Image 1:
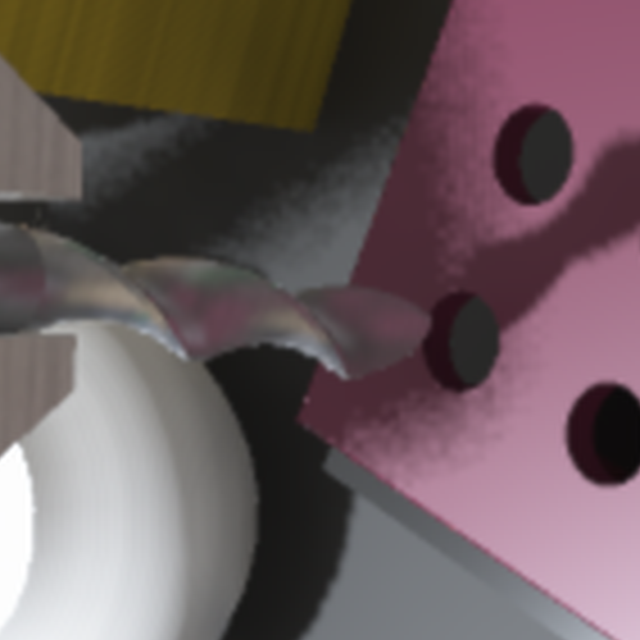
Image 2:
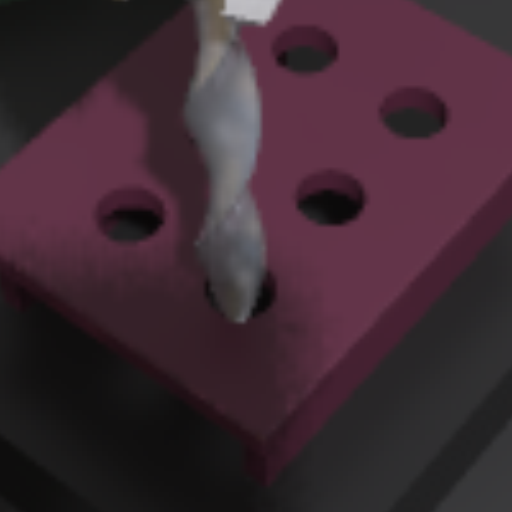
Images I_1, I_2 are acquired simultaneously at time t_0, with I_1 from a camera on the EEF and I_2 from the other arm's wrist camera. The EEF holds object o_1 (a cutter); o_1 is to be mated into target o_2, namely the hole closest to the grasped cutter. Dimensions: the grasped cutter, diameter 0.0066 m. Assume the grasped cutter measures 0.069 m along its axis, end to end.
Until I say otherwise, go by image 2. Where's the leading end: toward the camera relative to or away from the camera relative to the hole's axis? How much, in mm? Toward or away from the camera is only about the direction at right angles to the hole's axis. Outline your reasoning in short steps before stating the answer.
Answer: Image 2: leading end at (232, 298), hole at (240, 288)
Image 1: leading end at (396, 339), hole at (460, 341)
Let g be the gap along the axis, d the offset away from image 2's camera, and s the offset to the right in image 2
s ≈ -0.9 mm
In image 2 it looks -1.0 mm out along the axis: 0.58 g + 0.82 d = -1.0
In image 1 it looks 4.6 mm out along the axis: 0.63 g - 0.75 d - 0.19 s = 4.6
Solving: g = 3.0 mm, d = -3.4 mm
Final answer: toward, 3.4 mm

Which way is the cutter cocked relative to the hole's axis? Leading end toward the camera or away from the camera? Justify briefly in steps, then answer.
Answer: If it were straight, the cutter would be seen about 35° from end-on
It's seen about 41° from end-on
Its tail end leans 41 - 35 = 6° away from the camera, so its leading end points toward the camera
Final answer: toward

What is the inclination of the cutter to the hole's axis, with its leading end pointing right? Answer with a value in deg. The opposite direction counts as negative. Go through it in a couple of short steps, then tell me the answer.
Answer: Leading end at (232, 298)
30 mm back along its center line: (217, 52)
If it were straight, that would be at (233, 79)
The difference has a component of 15.6 px left
At about 12.64 px/mm, that's 15.6 / 12.64 = 1.2 mm
Its tail end leans asin(1.2 / 30) = 2° that way, so its leading end points right
Final answer: 2
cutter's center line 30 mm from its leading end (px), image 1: (107, 297)
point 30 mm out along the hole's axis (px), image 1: (151, 330)
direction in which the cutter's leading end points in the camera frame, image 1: [0.50, 0.10, 0.86]
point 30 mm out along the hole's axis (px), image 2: (243, 74)
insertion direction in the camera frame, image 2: [0.02, 0.48, 0.87]
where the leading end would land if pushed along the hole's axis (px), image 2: (232, 316)
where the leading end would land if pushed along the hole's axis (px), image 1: (423, 340)

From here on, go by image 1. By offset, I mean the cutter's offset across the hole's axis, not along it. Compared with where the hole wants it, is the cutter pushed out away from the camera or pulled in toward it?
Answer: Pushed out
